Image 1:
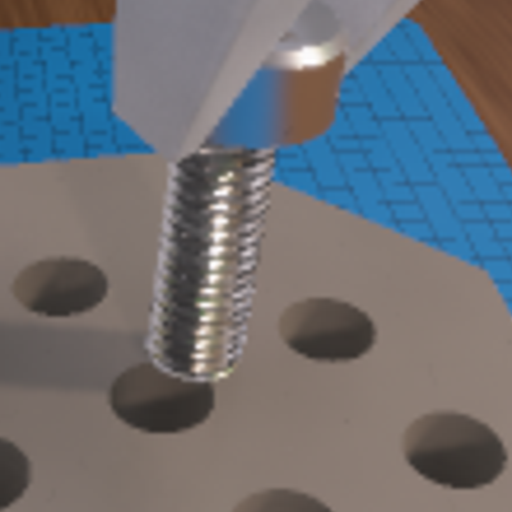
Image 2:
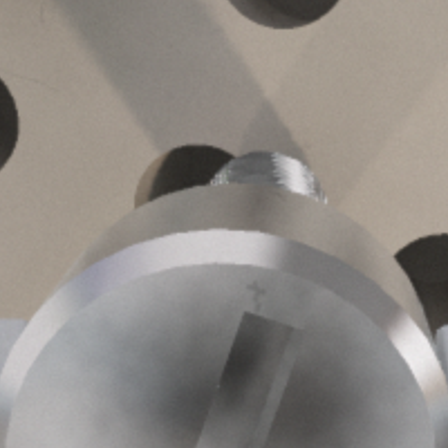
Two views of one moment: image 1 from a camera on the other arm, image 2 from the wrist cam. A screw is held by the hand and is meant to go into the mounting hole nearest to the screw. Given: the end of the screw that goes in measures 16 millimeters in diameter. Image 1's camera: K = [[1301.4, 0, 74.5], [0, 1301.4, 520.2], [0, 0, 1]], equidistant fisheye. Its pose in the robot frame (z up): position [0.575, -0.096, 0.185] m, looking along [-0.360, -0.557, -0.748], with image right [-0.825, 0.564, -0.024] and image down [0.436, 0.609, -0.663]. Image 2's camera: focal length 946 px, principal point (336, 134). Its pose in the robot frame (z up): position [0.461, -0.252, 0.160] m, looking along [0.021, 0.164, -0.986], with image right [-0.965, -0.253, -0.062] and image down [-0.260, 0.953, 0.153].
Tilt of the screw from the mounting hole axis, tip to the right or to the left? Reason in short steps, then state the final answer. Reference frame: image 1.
Tip at (192, 355)
30 mm back along its center line: (216, 202)
If it were straight, that would be at (200, 206)
The difference has a component of 16.0 px to the right
At about 6.59 px/mm, that's 16.0 / 6.59 = 2.4 mm
Its tail end leans asin(2.4 / 30) = 5° that way, so its tip points to the left
Final answer: left
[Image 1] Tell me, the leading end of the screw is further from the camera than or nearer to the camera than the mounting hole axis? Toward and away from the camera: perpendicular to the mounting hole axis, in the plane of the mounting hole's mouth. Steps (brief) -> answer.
Image 1: tip at (192, 355), mounting hole at (162, 396)
Image 2: tip at (265, 209), mounting hole at (198, 209)
Let g be the gap along the axis, d the offset away from image 1's camera, and s the offset to the right in image 1
s ≈ 4.8 mm
In image 1 it looks 7.1 mm out along the axis: 0.73 g + 0.68 d - 0.01 s = 7.1
In image 2 it looks -5.5 mm out along the axis: 0.31 g - 0.93 d + 0.2 s = -5.5
Solving: g = 2.5 mm, d = 7.8 mm
Final answer: further
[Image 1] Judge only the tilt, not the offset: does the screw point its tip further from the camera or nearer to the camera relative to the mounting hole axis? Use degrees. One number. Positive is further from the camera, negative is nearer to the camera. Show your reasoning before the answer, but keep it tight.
Tip at (192, 355)
30 mm back along its center line: (216, 202)
If it were straight, that would be at (200, 206)
The difference has a component of 6.1 px further from the camera
At about 3.7 px/mm, that's 6.1 / 3.7 = 1.6 mm
Its tail end leans asin(1.6 / 30) = 3° that way, so its tip points nearer to the camera
Final answer: -3
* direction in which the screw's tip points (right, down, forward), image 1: [-0.06, 0.70, 0.71]
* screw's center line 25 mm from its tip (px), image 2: (254, 274)
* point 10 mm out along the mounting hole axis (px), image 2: (181, 228)
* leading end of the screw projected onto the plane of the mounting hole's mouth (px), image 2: (267, 205)
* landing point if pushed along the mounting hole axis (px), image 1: (192, 366)
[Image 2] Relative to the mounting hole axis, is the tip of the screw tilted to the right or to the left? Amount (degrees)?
5° left
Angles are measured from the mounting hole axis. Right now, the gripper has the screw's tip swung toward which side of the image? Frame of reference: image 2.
Left
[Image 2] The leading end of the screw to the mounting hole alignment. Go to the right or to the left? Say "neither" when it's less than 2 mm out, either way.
left
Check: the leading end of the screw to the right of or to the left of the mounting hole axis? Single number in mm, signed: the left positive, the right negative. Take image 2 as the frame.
-9.1
